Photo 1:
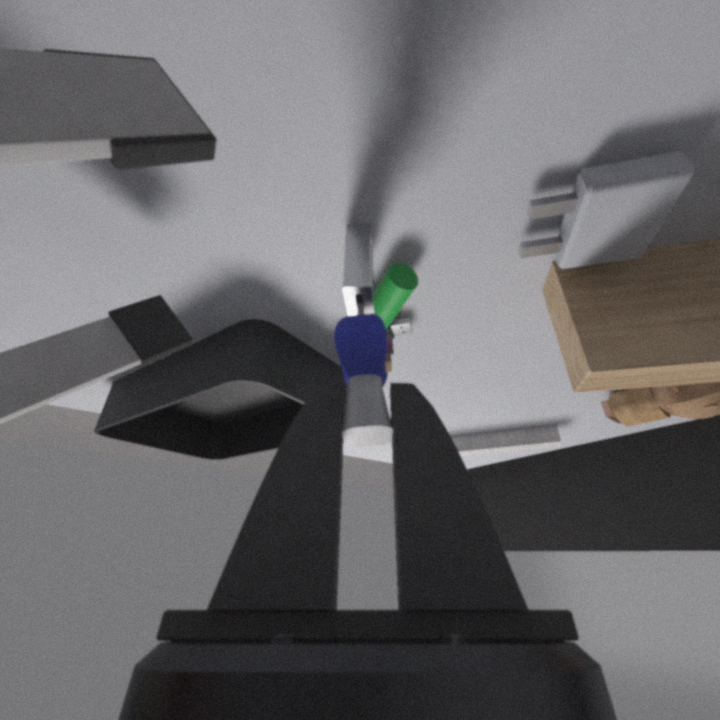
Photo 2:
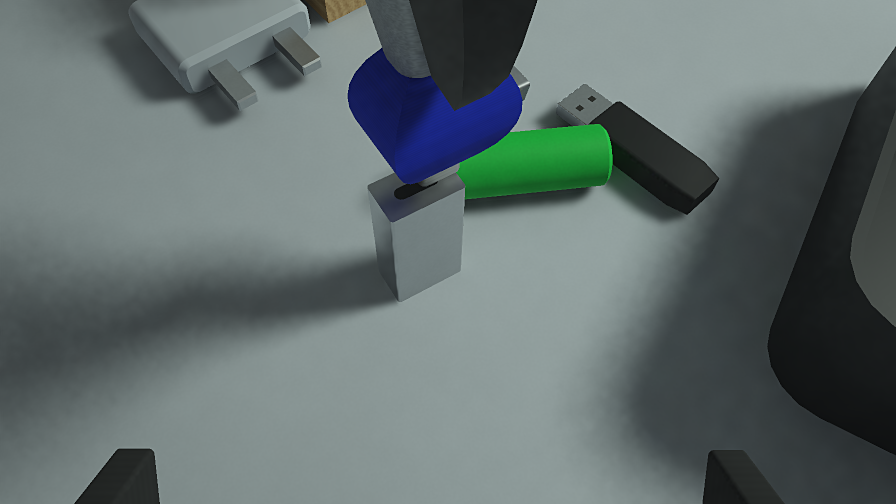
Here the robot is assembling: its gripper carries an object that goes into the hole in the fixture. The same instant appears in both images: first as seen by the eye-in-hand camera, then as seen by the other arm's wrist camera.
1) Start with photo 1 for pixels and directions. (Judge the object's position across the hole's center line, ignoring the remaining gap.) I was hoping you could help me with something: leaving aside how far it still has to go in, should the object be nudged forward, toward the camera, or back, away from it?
forward

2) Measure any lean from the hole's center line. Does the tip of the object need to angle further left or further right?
Further right

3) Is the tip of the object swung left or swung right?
It's swung left.

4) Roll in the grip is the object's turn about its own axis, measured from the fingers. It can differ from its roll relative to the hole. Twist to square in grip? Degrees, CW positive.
+4°

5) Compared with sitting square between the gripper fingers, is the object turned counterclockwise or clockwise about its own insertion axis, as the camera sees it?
Counterclockwise

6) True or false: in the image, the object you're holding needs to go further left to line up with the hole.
True

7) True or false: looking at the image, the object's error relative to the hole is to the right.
True

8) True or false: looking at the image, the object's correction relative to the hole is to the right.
False
